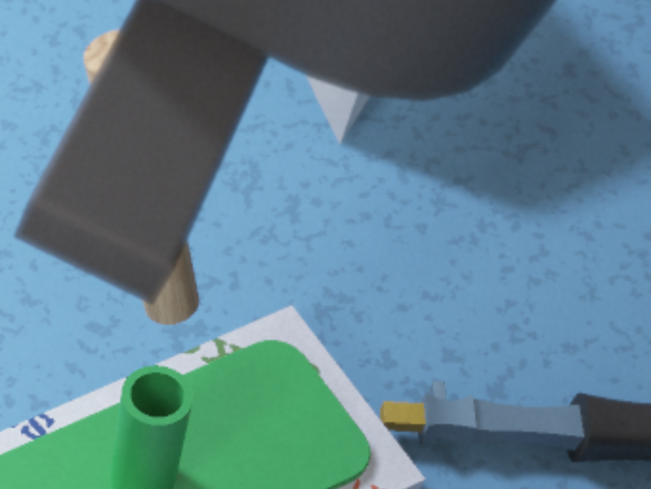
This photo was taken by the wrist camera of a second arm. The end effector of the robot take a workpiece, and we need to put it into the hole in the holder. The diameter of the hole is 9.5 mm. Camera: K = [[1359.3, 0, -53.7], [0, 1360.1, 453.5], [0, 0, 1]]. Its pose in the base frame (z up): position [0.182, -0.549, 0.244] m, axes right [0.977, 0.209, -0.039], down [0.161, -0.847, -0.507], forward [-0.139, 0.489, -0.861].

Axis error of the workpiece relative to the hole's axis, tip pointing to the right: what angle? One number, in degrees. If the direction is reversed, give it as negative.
14
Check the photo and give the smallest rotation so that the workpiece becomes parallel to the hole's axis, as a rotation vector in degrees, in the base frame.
[1, 14, 0]
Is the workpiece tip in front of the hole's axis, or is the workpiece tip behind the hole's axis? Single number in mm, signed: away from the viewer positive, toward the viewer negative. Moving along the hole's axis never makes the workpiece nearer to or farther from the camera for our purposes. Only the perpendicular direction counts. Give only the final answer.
0
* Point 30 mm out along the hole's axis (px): x=174, y=292
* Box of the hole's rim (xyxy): [130, 372, 183, 417]
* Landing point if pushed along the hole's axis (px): x=156, y=394
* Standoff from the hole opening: 27 mm
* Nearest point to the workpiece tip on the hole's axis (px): x=172, y=303
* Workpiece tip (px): x=171, y=303
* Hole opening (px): x=157, y=394
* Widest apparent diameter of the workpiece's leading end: 56 px
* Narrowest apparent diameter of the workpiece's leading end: 41 px
